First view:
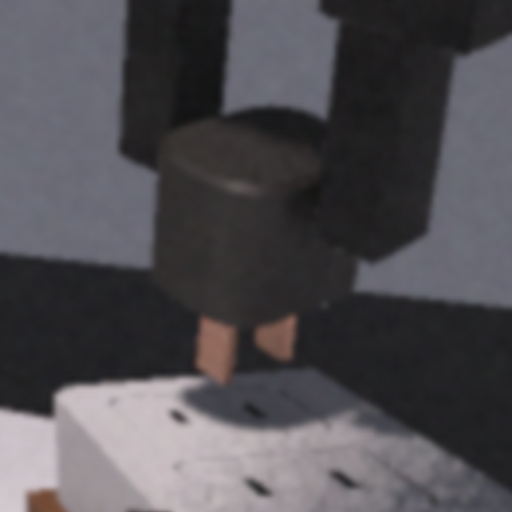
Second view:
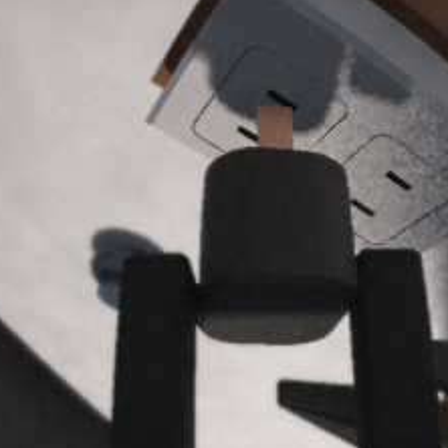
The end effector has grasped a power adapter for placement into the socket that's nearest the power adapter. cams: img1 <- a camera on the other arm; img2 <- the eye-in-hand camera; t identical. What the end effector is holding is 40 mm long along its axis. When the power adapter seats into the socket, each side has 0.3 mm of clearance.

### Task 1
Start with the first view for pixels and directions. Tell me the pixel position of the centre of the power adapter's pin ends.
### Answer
[243, 364]

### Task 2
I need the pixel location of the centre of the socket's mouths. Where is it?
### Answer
[216, 413]

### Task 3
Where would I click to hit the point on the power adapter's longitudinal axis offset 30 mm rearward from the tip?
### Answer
[260, 199]

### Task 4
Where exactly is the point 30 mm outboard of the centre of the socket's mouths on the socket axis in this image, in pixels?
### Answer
[214, 231]

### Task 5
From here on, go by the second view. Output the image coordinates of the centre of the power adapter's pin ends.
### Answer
[268, 128]

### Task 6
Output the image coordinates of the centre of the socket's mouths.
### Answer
[265, 118]

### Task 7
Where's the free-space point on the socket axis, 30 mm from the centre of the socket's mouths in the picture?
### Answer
[225, 220]

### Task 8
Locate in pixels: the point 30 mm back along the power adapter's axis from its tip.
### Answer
[272, 265]

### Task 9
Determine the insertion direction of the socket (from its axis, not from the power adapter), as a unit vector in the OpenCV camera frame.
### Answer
[0.22, -0.83, 0.51]

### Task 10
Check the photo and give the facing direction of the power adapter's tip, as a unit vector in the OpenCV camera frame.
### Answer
[-0.03, -0.94, 0.35]

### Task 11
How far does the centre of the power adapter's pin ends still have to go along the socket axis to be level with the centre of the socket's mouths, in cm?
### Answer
0.79 cm

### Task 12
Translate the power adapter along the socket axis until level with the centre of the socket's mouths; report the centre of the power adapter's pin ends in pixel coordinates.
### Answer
[277, 106]

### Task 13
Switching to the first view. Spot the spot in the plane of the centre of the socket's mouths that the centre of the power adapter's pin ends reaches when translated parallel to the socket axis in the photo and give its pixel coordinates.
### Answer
[244, 411]

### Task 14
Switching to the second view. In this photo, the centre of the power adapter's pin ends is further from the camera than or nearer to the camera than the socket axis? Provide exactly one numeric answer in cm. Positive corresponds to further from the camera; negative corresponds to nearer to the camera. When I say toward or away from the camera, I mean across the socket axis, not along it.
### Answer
-0.44

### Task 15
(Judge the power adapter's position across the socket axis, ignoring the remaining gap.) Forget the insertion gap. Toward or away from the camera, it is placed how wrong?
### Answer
Too much toward the camera

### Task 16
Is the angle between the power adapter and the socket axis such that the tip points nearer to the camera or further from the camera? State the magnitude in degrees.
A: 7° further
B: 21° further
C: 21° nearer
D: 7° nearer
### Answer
D

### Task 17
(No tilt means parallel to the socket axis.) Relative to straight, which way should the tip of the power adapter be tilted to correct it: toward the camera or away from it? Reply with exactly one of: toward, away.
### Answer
away

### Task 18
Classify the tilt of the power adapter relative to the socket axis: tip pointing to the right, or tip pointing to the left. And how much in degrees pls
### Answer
left, 17°

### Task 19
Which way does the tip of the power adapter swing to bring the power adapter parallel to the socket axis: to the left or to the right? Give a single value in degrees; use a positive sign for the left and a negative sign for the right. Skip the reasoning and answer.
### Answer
-17

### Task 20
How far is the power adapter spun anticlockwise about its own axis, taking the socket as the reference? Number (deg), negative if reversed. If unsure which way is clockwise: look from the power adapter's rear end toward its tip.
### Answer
22

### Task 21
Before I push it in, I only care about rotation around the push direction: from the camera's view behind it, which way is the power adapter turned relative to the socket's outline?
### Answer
Counterclockwise

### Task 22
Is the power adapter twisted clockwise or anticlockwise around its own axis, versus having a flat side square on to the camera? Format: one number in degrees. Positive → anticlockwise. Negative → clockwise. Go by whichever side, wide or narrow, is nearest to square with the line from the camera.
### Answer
-10

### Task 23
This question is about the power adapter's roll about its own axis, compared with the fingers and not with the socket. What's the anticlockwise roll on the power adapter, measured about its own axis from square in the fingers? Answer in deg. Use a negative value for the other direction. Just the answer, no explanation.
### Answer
-9
